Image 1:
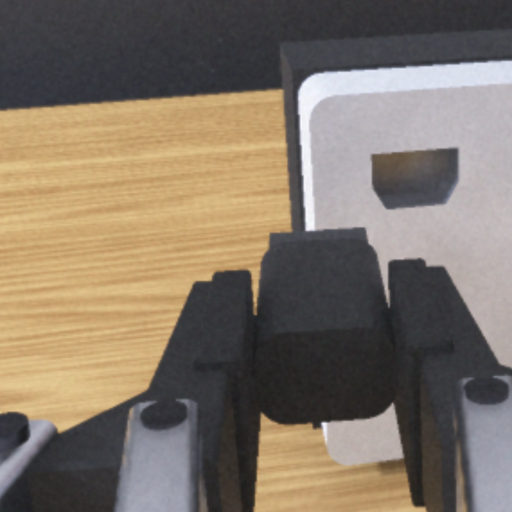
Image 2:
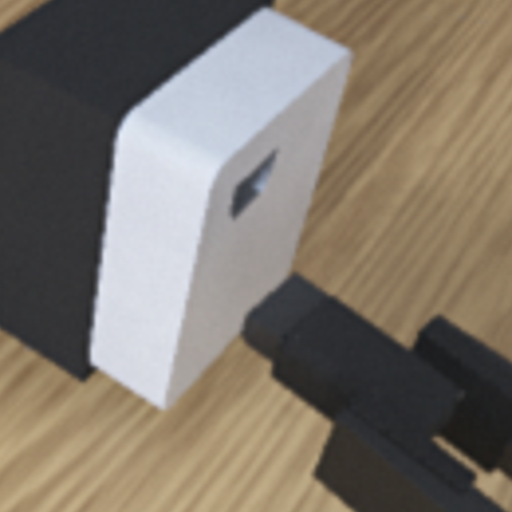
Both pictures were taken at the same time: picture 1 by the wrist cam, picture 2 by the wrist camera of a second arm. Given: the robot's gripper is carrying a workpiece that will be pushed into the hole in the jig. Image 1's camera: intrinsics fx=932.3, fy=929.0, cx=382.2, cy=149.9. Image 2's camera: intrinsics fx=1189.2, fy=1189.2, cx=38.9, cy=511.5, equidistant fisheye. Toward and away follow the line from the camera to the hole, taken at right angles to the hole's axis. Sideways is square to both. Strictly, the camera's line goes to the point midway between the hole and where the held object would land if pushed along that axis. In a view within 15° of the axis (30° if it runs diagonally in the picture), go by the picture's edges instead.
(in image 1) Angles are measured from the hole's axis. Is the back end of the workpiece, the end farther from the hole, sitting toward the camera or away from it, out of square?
Toward the camera

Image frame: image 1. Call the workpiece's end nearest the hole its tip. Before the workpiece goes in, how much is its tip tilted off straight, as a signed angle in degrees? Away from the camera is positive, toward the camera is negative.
+2.2°

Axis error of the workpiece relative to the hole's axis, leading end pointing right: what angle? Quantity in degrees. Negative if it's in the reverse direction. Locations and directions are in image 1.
4.6

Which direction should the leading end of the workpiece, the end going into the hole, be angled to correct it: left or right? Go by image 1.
left

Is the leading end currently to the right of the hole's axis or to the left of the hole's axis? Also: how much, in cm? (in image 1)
left, 2.2 cm
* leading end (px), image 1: (319, 258)
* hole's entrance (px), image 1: (415, 179)
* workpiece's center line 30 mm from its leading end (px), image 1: (323, 341)
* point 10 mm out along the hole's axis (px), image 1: (427, 195)
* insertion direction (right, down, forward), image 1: [-0.17, -0.27, 0.95]
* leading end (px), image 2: (265, 309)
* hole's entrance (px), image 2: (252, 186)
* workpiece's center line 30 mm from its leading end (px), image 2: (391, 401)
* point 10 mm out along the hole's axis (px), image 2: (294, 211)
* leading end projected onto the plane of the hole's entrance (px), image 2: (191, 264)
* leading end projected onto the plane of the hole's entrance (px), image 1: (309, 223)
